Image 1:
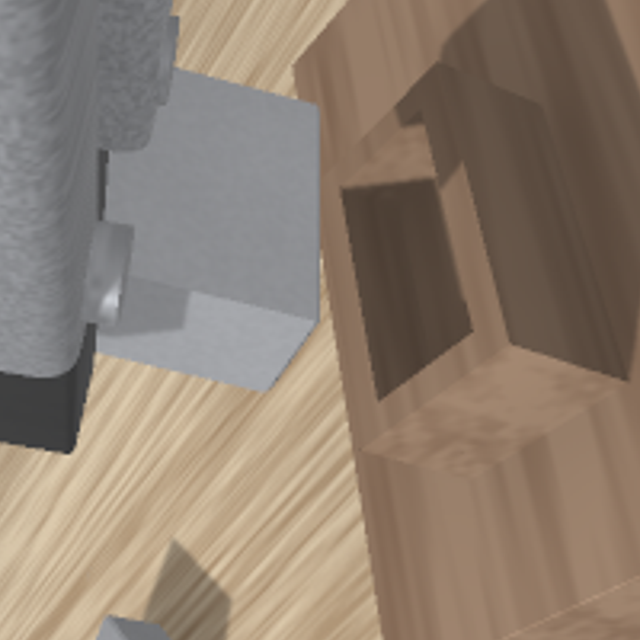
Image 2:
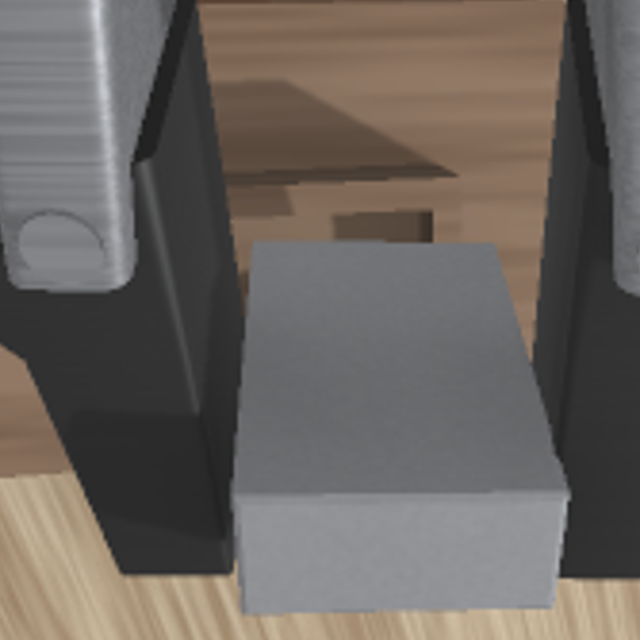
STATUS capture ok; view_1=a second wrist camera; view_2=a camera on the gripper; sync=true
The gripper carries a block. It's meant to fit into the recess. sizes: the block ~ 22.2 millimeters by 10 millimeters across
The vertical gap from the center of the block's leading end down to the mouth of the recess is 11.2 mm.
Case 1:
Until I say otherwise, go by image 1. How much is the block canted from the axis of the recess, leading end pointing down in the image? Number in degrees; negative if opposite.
-4
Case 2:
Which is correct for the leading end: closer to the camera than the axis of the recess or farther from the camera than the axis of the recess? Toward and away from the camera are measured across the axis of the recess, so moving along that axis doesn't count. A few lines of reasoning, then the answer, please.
Image 1: leading end at (297, 246), recess at (399, 252)
Image 2: leading end at (373, 290), recess at (321, 273)
Let g be the gap along the axis, d the offset away from image 1's camera, and s the offset downward in image 1
s ≈ 2.3 mm
In image 1 it looks 7.5 mm out along the axis: 0.82 g + 0.57 d - 0.01 s = 7.5
In image 2 it looks 3.2 mm across the axis (right is positive): -0.98 d + 0.22 s = 3.2
Solving: g = 11.1 mm, d = -2.7 mm
Final answer: closer
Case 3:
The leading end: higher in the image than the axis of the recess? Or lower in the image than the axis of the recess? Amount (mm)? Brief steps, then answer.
Leading end at (297, 246), recess at (399, 252)
Gap along the axis ≈ 11.2 mm
Pushed straight in, it lands at (408, 283)
Its miss has a component of 27.1 px down in the image
Scale that way ≈ 12.03 px/mm
Offset = 27.1 / 12.03 = 2.3 mm
Final answer: 2.3 mm lower
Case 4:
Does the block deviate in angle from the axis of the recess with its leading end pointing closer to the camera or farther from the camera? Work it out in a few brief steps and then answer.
If it were straight, the block would be seen about 59° from end-on
It's seen about 74° from end-on
Its back end leans 74 - 59 = 15° farther from the camera, so its leading end points closer to the camera
Final answer: closer
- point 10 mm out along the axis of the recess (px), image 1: (302, 218)
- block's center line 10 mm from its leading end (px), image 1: (178, 216)
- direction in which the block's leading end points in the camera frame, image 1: [0.97, 0.23, 0.11]
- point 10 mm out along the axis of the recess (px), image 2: (334, 293)
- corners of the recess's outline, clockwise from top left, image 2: (198, 220), (433, 209), (435, 321), (209, 336)
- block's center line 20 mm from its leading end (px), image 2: (384, 396)
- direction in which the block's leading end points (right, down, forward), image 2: [-0.09, -0.63, 0.77]
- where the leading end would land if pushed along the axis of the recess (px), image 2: (355, 268)
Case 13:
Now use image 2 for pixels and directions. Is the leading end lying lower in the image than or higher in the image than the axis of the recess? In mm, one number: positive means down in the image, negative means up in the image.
-0.3
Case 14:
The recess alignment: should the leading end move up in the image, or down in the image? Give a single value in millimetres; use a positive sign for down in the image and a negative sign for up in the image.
0.3
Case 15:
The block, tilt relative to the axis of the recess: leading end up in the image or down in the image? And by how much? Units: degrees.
13 degrees up
